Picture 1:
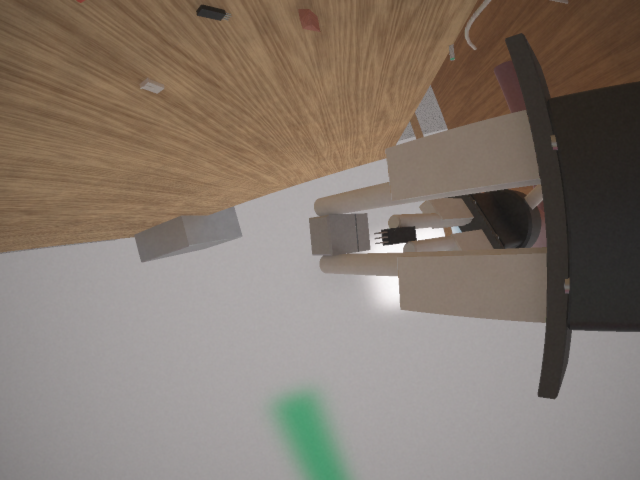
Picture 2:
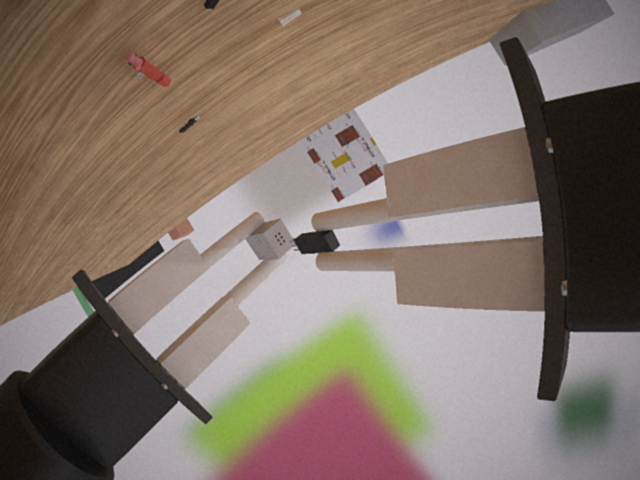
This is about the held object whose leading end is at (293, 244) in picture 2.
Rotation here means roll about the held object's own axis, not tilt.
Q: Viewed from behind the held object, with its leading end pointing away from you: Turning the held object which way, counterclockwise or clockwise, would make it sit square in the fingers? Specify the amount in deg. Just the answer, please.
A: clockwise, 28°

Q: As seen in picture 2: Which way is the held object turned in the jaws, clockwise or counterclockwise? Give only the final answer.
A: counterclockwise

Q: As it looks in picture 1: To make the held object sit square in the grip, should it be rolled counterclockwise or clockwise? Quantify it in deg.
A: counterclockwise, 28°

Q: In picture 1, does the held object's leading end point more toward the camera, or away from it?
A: toward

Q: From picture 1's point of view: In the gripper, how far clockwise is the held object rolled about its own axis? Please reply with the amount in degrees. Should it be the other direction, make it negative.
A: 28
